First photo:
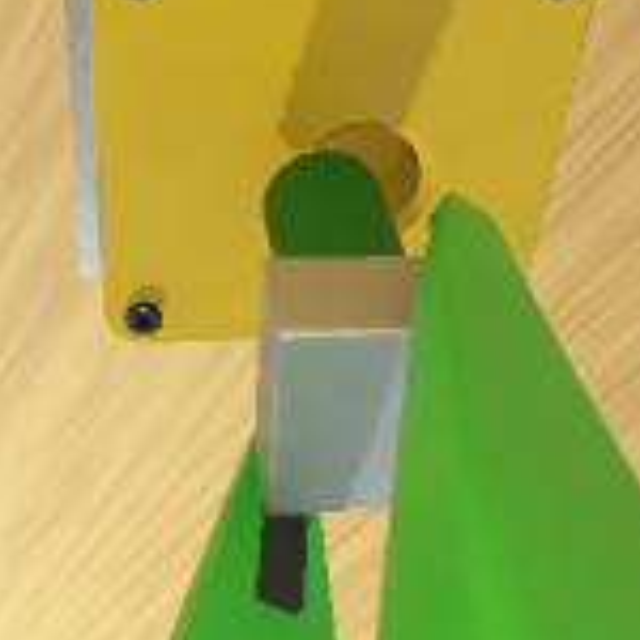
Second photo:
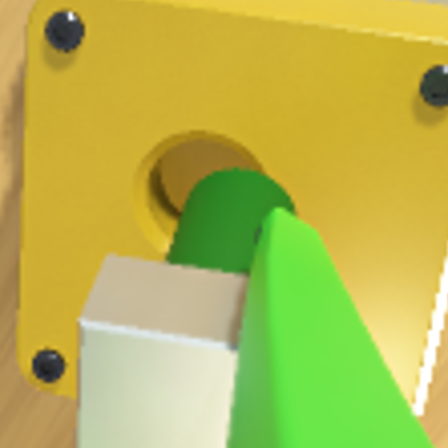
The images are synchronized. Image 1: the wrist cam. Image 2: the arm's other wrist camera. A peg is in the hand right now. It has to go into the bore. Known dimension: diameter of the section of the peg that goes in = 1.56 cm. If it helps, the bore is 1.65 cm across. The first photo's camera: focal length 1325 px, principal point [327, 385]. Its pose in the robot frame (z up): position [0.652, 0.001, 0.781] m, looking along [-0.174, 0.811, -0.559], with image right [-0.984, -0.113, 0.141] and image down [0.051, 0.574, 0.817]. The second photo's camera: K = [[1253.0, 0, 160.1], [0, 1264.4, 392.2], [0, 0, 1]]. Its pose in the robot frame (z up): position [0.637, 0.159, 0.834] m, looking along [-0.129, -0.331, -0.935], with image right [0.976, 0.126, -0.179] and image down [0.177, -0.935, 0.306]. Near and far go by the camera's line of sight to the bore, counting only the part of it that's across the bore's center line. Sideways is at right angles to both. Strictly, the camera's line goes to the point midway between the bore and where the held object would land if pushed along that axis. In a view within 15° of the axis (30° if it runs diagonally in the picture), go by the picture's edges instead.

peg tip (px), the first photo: [323, 205]
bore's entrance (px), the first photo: [363, 187]
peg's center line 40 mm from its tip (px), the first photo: [377, 391]
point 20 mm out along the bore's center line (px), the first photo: [393, 282]
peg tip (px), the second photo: [239, 220]
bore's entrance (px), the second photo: [201, 201]
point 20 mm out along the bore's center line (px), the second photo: [173, 258]
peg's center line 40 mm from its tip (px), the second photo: [190, 397]
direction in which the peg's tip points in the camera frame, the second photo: [0.19, -0.59, 0.79]
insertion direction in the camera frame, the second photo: [0.20, -0.49, 0.85]
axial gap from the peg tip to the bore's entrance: 0.4 cm
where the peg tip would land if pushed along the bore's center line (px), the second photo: [244, 209]
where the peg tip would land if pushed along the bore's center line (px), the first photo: [318, 186]

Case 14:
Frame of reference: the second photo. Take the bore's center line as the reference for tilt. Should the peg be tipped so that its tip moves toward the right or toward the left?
Its tip should move toward the right.

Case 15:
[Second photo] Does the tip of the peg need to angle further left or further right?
Further right

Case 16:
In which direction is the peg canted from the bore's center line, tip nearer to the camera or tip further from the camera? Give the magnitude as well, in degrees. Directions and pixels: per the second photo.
nearer, 6°

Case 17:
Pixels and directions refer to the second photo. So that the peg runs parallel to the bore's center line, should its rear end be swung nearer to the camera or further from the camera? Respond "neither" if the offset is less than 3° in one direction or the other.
nearer

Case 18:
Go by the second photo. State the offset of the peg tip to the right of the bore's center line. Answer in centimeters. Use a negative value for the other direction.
0.6

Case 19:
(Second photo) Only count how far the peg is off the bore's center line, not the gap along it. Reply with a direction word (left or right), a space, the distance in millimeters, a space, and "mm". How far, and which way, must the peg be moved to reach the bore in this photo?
left 6 mm

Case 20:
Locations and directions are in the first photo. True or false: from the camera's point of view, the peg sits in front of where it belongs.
True

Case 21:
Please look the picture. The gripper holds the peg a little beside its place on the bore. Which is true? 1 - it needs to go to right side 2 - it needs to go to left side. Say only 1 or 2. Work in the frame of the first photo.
1
